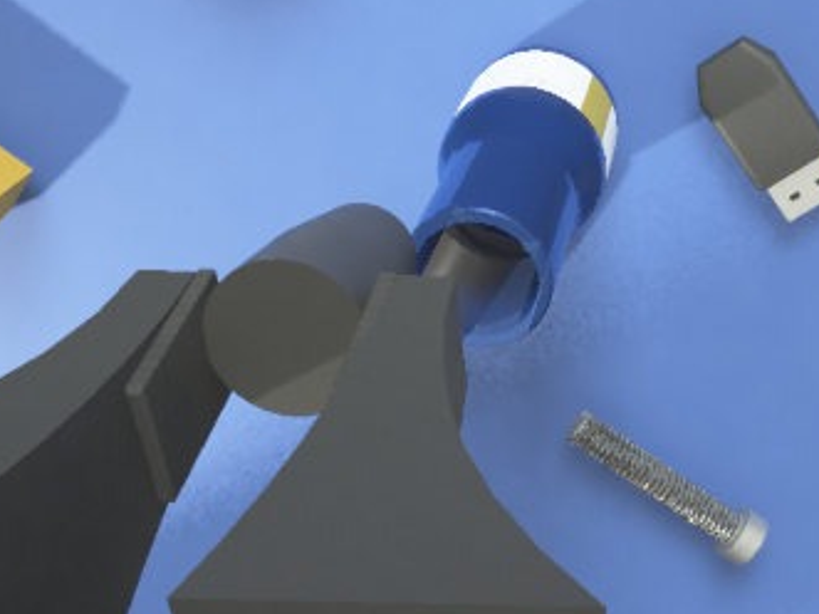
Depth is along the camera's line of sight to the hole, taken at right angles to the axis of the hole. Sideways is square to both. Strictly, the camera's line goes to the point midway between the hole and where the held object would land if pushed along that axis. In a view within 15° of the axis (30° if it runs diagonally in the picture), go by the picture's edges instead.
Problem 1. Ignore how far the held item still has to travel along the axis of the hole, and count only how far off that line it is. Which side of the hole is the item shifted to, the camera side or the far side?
The camera side, 4 mm.
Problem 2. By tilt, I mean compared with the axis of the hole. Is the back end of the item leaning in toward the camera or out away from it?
toward
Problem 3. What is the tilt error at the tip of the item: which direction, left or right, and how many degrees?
Right, 4°
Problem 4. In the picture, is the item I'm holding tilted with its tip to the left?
No
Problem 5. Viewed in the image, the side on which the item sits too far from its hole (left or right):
Left
